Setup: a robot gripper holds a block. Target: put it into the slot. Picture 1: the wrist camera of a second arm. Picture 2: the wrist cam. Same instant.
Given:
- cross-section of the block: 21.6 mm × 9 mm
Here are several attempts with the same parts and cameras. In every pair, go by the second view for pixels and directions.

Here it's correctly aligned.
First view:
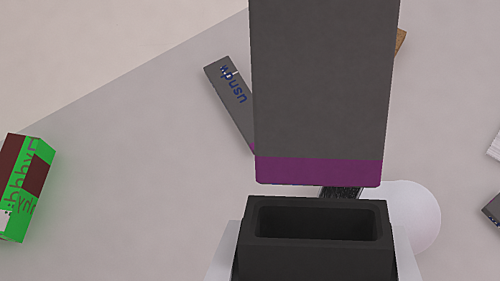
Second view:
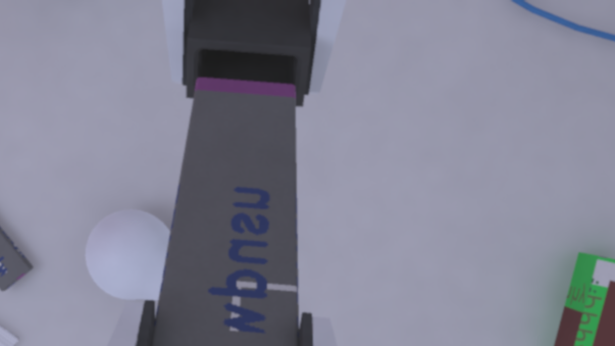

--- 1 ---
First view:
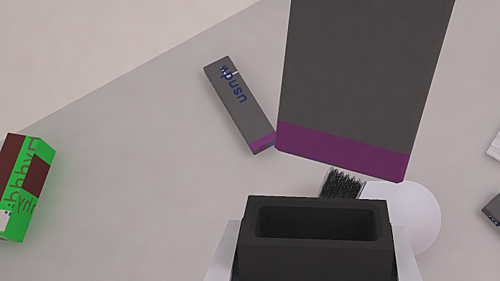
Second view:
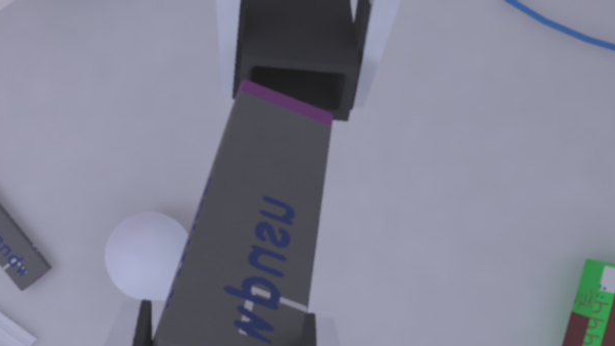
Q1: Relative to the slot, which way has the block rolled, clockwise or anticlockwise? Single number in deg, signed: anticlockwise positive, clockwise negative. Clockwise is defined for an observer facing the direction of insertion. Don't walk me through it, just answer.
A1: -14.4

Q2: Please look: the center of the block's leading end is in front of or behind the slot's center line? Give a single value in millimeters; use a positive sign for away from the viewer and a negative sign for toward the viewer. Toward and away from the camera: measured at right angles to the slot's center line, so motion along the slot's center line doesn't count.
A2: -4

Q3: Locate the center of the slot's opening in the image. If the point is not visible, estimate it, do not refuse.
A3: (296, 90)

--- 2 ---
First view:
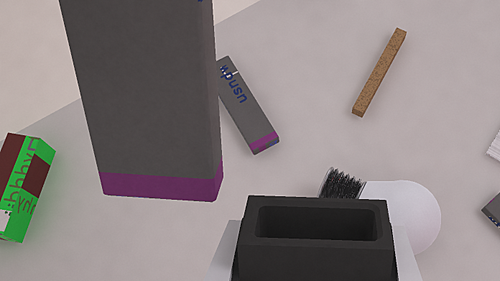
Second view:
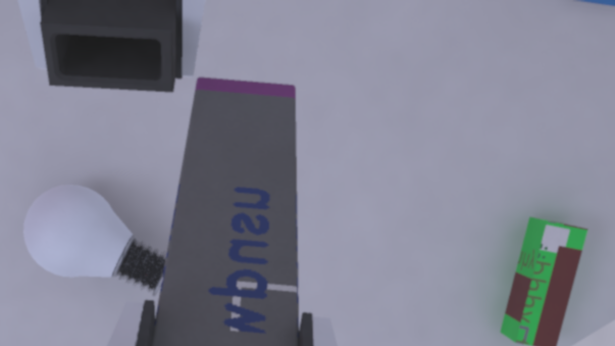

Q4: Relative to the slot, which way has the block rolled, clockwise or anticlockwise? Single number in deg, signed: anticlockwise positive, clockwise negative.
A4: -1.0

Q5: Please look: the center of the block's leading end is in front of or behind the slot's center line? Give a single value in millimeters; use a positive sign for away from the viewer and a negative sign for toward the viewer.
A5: 2

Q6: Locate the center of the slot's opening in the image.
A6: (108, 59)

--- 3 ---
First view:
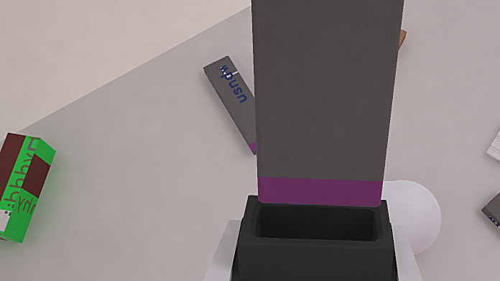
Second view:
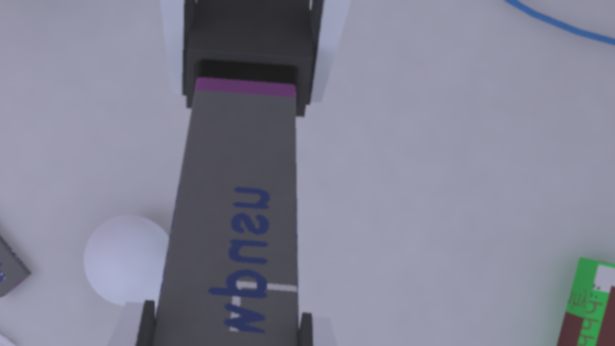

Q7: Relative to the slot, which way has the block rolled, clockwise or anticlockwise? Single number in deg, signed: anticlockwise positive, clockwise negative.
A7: 0.0

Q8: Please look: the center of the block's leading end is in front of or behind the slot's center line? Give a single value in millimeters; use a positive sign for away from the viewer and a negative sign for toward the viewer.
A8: 0

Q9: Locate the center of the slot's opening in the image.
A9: (247, 84)
